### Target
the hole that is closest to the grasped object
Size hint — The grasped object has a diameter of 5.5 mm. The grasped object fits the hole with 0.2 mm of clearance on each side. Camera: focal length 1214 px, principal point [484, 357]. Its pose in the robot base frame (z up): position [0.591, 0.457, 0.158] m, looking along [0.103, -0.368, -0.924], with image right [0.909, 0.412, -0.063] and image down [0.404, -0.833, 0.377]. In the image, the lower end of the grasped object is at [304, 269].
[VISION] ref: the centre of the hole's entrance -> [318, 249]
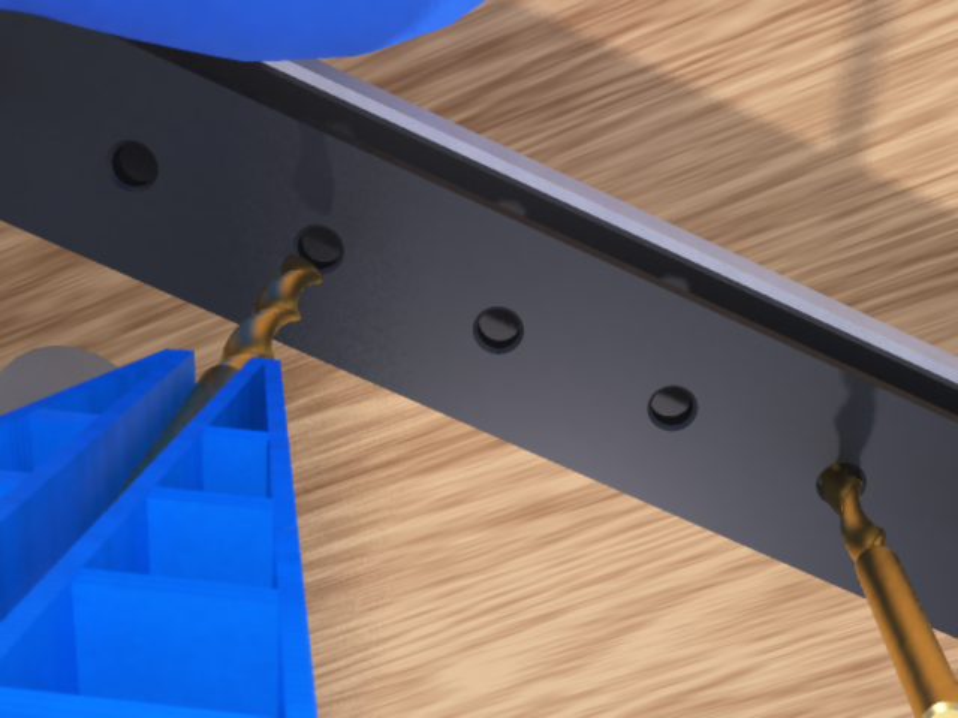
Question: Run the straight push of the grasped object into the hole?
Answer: Yes. It's lined up and straight, so push it straight in.

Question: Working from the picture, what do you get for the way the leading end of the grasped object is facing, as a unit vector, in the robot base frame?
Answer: [0.00, 0.00, -1.00]

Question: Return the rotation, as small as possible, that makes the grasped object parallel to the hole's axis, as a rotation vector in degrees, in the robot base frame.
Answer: [0, 0, 0]

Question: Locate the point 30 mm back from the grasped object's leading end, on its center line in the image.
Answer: [247, 356]

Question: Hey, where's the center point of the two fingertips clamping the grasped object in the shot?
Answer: [223, 395]

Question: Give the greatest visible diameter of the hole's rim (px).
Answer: 44 px

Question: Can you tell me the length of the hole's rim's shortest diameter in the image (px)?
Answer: 40 px

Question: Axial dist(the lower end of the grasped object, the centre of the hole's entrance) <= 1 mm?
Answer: no

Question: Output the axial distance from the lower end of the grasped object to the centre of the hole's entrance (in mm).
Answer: 8.6 mm

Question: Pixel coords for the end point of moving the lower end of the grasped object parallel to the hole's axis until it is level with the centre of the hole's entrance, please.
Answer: [317, 249]

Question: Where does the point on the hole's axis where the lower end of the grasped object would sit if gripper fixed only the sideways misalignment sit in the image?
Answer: [305, 269]

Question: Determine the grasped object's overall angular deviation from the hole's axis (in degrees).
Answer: 0.2 degrees
